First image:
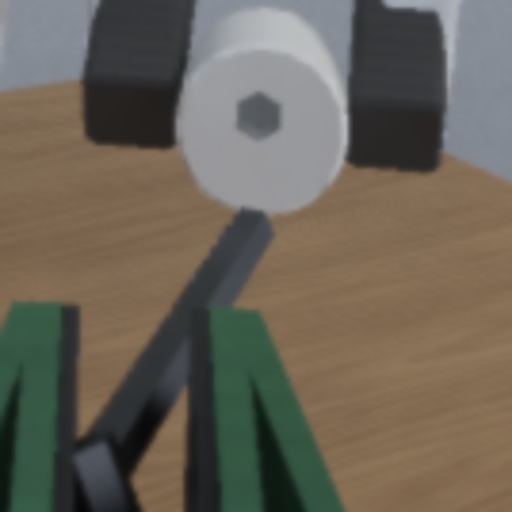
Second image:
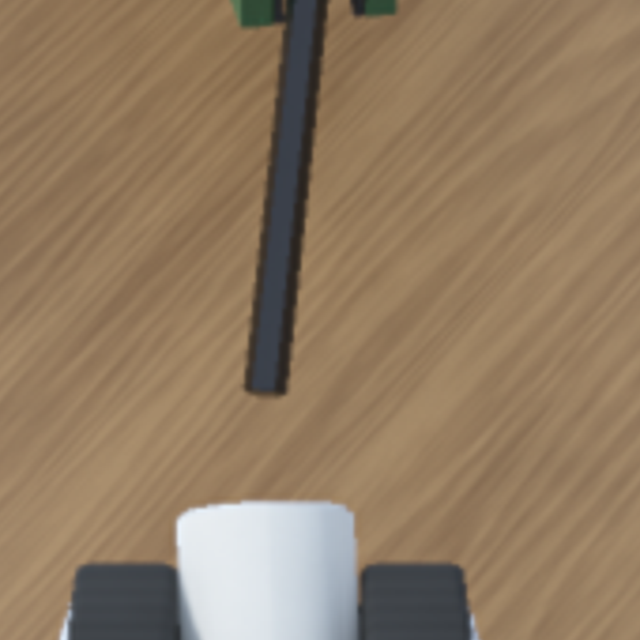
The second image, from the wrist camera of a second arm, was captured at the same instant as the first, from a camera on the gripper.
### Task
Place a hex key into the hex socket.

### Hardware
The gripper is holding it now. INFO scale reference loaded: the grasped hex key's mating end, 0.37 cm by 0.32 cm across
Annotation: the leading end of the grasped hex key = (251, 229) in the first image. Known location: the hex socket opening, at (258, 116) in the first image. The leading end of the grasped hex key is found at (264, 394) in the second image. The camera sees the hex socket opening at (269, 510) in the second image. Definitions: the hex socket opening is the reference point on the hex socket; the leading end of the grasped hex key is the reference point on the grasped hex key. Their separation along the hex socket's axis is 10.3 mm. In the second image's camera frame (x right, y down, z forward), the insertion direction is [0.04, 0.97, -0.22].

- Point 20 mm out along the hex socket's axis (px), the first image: (254, 178)
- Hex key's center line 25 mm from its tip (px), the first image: (189, 326)
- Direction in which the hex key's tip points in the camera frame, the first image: [0.24, -0.03, 0.97]
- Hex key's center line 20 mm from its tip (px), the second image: (289, 165)
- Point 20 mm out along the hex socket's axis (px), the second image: (260, 261)
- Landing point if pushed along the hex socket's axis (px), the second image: (269, 519)
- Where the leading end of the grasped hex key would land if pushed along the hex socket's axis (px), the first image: (253, 194)

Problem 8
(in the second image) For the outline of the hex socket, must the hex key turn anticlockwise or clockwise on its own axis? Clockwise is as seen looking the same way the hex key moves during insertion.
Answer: Clockwise

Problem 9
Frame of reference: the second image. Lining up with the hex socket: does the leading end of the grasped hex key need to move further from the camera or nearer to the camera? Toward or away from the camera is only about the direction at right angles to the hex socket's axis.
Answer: Nearer

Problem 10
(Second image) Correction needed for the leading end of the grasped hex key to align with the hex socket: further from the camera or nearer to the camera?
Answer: Nearer
